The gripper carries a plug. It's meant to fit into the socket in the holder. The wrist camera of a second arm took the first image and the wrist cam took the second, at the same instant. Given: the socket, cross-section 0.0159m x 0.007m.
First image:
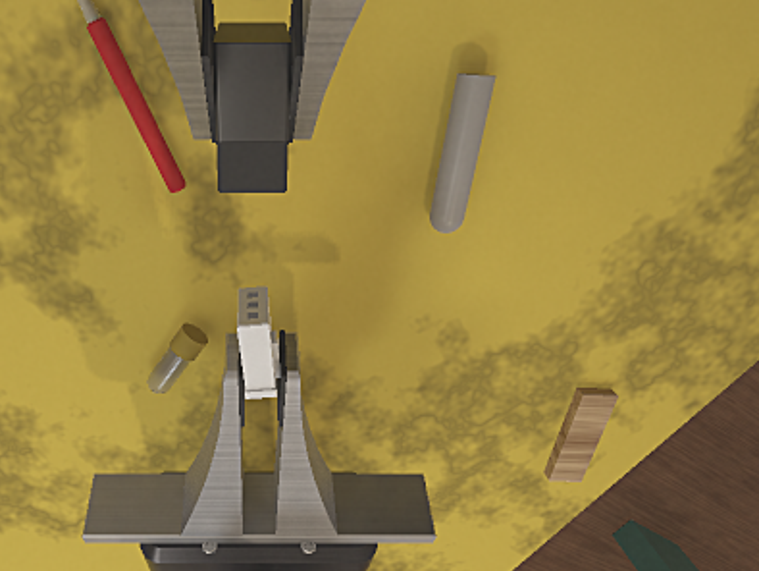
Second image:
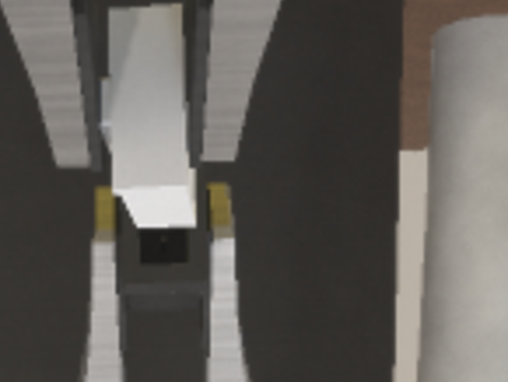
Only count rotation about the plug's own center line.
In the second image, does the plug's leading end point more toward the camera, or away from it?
away
